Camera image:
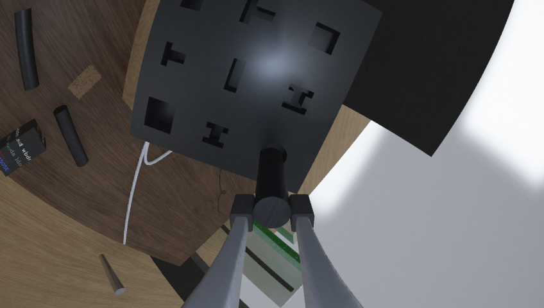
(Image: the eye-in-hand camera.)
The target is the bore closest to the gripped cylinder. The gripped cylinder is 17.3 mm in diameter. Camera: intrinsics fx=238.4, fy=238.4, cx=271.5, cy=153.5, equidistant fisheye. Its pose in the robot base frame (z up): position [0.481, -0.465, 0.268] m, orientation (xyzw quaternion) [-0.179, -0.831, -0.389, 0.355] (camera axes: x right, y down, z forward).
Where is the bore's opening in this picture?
(273, 155)
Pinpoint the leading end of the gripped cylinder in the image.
(270, 158)
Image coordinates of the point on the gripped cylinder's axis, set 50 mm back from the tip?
(271, 189)
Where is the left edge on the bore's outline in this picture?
(259, 155)
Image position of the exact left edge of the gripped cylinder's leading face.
(259, 158)
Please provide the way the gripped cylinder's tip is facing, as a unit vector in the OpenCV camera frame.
[-0.01, -0.31, 0.95]
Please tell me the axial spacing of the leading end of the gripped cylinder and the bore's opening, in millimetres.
10 mm
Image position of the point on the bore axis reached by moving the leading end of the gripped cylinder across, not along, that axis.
(273, 161)
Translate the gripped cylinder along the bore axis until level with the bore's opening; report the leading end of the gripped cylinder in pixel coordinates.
(270, 153)
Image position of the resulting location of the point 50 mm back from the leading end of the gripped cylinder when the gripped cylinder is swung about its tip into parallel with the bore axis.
(270, 198)
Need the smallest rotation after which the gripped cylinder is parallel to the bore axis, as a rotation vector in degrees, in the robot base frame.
[-4, 1, 5]
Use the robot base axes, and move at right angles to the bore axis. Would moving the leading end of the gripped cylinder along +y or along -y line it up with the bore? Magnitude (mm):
+y, 2 mm
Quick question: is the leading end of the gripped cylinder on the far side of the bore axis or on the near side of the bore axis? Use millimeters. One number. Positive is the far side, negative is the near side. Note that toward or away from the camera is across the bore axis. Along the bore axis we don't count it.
-2
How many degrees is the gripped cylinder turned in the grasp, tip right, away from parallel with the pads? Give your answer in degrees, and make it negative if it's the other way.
-1
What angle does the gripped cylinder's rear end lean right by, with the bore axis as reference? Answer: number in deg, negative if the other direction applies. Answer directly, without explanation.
1
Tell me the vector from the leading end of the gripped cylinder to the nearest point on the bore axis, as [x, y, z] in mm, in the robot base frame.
[-0.5, 2.1, 2.0]
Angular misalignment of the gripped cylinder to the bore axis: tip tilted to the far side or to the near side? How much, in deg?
far side, 7°
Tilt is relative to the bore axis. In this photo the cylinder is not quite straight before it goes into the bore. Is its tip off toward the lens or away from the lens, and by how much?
Away from the lens, 7°
